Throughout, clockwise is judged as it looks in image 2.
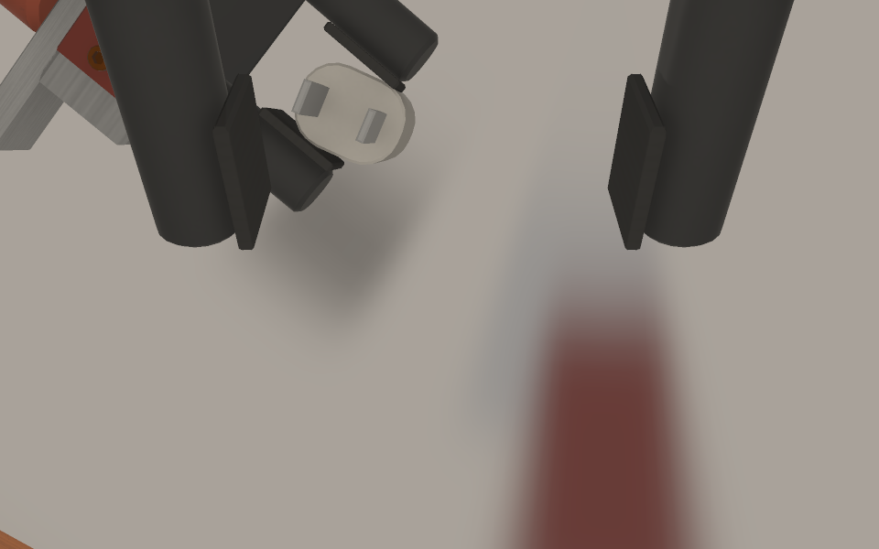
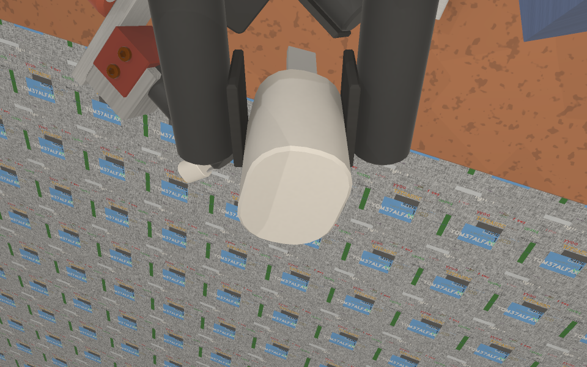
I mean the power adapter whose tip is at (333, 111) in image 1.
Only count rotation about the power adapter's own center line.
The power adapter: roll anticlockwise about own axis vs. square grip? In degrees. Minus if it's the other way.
-15.9
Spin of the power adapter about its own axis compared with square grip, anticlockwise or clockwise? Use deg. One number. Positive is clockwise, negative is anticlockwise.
15.9
